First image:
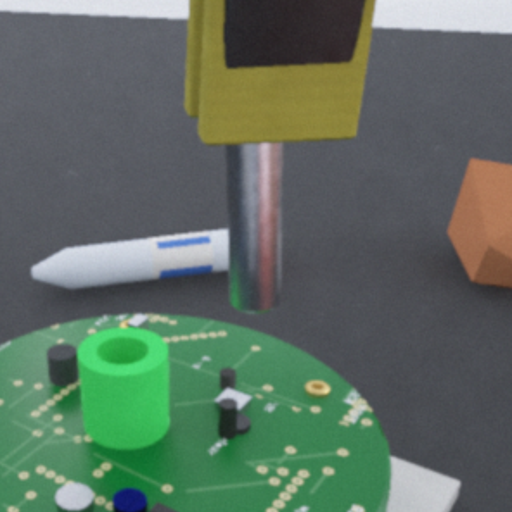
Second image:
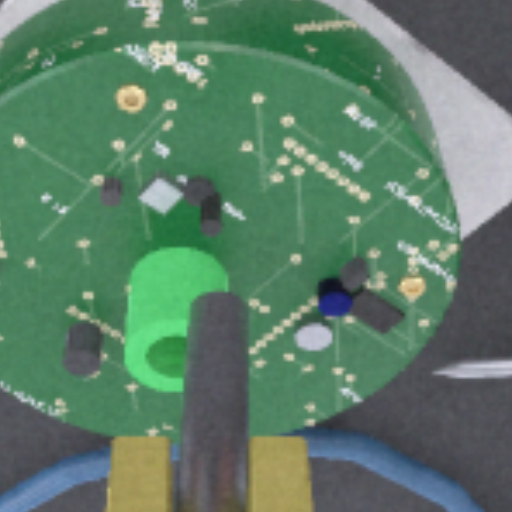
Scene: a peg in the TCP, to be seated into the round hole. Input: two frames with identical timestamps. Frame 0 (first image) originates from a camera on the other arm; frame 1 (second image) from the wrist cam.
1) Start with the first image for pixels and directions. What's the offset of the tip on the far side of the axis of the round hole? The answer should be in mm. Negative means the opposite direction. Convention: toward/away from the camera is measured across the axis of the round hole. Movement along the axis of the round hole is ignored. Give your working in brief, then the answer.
The first image: tip at (254, 304), round hole at (122, 350)
The second image: tip at (219, 307), round hole at (176, 357)
Let g be the gap along the axis, d the offset away from the first image's camera, and s the offset to the right in the first image
s ≈ 22.5 mm
In the first image it looks 6.6 mm out along the axis: 0.85 g + 0.53 d - 0.05 s = 6.6
In the second image it looks 5.5 mm across the axis (right is positive): -1.0 d + 0.09 s = 5.5
Solving: g = 11.3 mm, d = -3.5 mm
Answer: -3.5
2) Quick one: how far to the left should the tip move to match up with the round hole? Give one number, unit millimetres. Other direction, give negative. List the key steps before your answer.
Tip at (254, 304), round hole at (122, 350)
Gap along the axis ≈ 11.3 mm
Pushed straight in, it lands at (252, 361)
Its miss has a component of 129.4 px to the right
Scale that way ≈ 5.75 px/mm
Offset = 129.4 / 5.75 = 22.5 mm
Answer: 22.5
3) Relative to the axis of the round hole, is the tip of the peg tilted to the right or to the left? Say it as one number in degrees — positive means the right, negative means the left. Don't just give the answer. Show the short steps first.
Tip at (254, 304)
20 mm back along its center line: (254, 189)
If it were straight, that would be at (260, 190)
The difference has a component of 5.7 px to the left
At about 6.78 px/mm, that's 5.7 / 6.78 = 0.8 mm
Its tail end leans asin(0.8 / 20) = 2° that way, so its tip points to the right
Answer: 2
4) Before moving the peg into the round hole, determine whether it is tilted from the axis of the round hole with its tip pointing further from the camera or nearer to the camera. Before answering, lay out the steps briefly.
If it were straight, the peg would be seen about 61° from end-on
It's seen about 63° from end-on
Its tail end leans 63 - 61 = 2° further from the camera, so its tip points nearer to the camera
Answer: nearer
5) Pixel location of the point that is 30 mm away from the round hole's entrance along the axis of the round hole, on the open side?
(114, 195)
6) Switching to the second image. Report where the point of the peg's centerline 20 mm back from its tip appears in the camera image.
(214, 429)
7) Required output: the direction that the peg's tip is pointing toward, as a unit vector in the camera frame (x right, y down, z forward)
[0.04, -0.63, 0.77]
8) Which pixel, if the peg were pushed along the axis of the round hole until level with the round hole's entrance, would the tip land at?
(218, 251)
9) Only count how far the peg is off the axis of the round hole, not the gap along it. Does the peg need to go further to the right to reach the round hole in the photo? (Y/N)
N
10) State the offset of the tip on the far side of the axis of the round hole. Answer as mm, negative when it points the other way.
-22.0
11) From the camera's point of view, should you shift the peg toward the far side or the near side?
The far side
